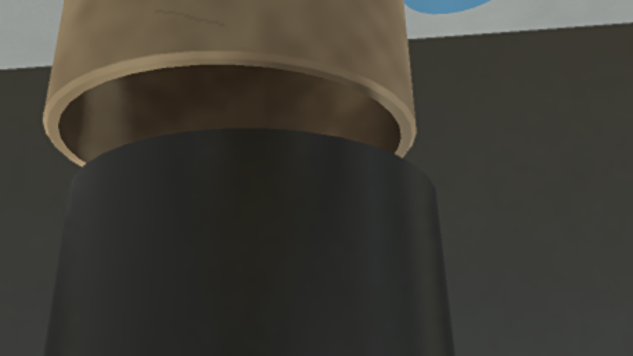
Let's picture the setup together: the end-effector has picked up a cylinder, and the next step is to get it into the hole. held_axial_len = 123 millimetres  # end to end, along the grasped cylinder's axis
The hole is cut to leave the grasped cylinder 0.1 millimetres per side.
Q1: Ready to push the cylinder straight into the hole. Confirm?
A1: Not yet. Swing the cylinder's tail end 2 degrees away from the viewer, pivoting on its tip. Shift the cylinder 2 mm to the left and 2 mm away from the viewer. Then slide it straight in.
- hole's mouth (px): [230, 143]
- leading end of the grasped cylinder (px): [253, 205]
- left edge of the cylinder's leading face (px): [72, 201]
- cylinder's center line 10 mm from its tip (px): [250, 333]
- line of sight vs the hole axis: 68 degrees
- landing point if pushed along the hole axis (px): [254, 135]
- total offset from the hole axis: 3 mm
